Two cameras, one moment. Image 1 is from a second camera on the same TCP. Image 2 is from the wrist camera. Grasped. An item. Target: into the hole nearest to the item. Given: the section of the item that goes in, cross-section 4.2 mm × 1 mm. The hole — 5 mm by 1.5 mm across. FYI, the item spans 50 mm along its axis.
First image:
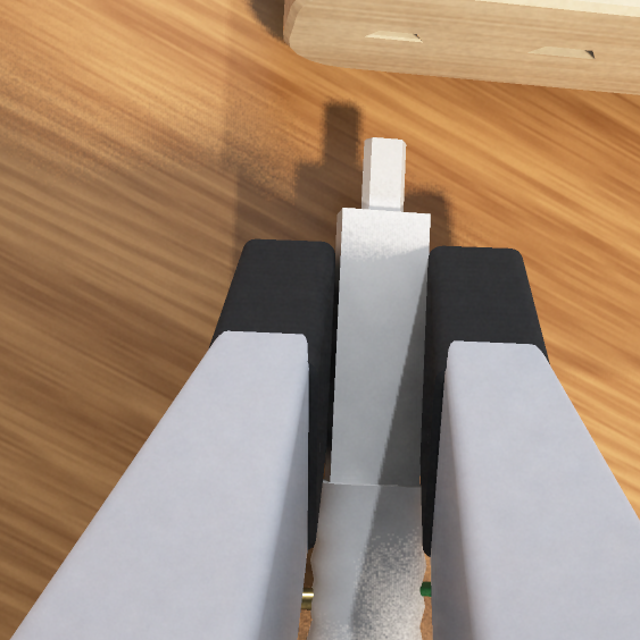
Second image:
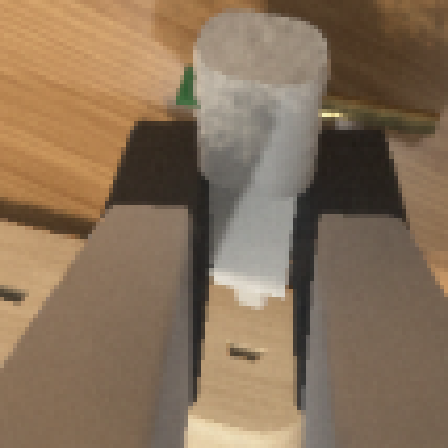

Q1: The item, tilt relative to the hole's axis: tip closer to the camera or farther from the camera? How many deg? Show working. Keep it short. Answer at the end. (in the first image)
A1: If it were straight, the item would be seen about 75° from end-on
It's seen about 75° from end-on
Its tail end leans 75 - 75 = 0°
=> 0 degrees

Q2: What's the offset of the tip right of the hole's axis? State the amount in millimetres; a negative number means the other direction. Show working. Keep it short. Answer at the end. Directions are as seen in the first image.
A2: Tip at (386, 139), hole at (395, 35)
Gap along the axis ≈ 9.2 mm
Pushed straight in, it lands at (390, 47)
Its miss has a component of 5.1 px left
Scale that way ≈ 10.41 px/mm
Offset = 5.1 / 10.41 = 0.5 mm
=> -0.5

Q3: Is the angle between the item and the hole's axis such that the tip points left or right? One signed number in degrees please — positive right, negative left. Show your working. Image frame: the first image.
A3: Tip at (386, 139)
30 mm back along its center line: (373, 449)
If it were straight, that would be at (373, 449)
The difference has a component of 0.0 px right
At about 10.6 px/mm, that's 0.0 / 10.6 = 0.0 mm
Its tail end leans asin(0.0 / 30) = 0° that way
=> 0

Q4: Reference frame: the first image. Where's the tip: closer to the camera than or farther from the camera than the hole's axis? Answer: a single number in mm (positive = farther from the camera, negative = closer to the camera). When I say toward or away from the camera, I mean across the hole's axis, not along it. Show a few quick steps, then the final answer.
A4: The first image: tip at (386, 139), hole at (395, 35)
The second image: tip at (250, 302), hole at (244, 352)
Let g be the gap along the axis, d the offset away from the first image's camera, and s the offset to the right in the first image
s ≈ -0.5 mm
In the first image it looks 9.7 mm out along the axis: 0.93 g + 0.36 d = 9.7
In the second image it looks 6.2 mm out along the axis: 0.34 g + 0.94 d + 0.01 s = 6.2
Solving: g = 9.2 mm, d = 3.3 mm
=> 3.3
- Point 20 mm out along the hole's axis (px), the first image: (387, 244)
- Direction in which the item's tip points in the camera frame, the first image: [0.05, -0.99, 0.09]
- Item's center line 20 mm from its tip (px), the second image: (253, 226)
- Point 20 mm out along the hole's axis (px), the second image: (246, 290)
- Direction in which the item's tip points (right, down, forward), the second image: [0.04, 0.49, 0.87]
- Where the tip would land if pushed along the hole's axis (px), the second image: (249, 329)

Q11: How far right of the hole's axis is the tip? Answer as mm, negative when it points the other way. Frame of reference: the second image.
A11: 0.5
